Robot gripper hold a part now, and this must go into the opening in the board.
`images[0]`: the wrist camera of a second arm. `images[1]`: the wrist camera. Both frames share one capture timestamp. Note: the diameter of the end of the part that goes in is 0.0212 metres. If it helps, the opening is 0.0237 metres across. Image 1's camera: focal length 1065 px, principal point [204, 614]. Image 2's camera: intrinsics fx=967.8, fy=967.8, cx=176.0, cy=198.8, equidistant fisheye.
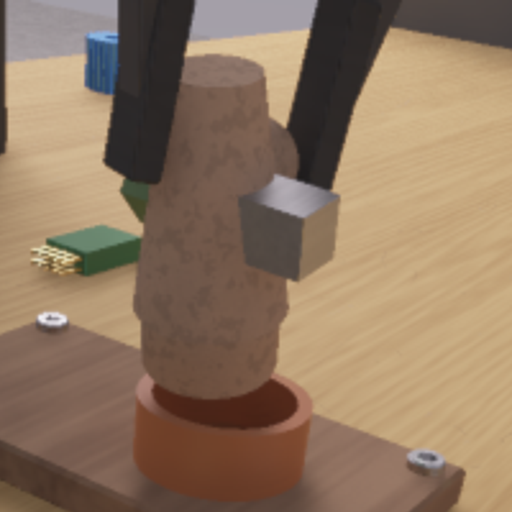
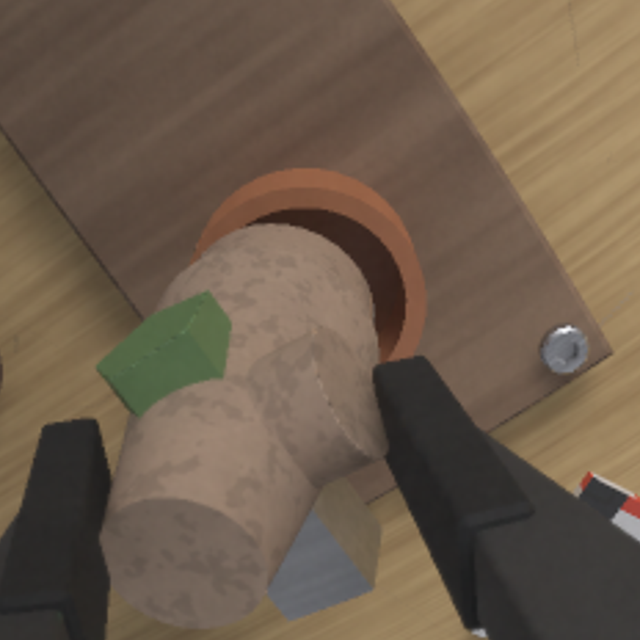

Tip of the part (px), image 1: [209, 363]
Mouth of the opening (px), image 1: [225, 396]
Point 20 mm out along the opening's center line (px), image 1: [239, 271]
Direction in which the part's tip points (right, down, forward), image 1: [-0.02, 0.71, 0.70]
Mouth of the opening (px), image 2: [304, 307]
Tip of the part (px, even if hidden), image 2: [278, 310]
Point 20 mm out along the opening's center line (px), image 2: [301, 375]
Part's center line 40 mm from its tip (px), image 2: [191, 542]
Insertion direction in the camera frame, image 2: [0.14, -0.22, 0.97]
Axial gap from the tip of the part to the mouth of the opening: 5.1 mm
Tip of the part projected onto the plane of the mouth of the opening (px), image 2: [280, 295]
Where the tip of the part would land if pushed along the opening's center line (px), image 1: [206, 393]

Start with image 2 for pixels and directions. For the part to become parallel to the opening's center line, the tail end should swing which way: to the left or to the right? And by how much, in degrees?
Right, 7°

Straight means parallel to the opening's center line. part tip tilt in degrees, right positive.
7

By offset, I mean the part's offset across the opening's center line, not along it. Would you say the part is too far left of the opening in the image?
Yes

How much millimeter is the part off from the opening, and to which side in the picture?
2.8 mm to the left

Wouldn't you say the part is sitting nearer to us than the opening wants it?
Yes

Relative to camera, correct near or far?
Far

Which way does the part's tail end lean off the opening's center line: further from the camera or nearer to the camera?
Further

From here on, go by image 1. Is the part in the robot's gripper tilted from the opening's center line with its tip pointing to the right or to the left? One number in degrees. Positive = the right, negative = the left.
4

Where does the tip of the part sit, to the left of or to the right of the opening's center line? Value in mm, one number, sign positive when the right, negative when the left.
-3.1

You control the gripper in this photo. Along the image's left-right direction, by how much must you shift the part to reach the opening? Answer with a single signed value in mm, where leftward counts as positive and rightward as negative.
-3.1 mm
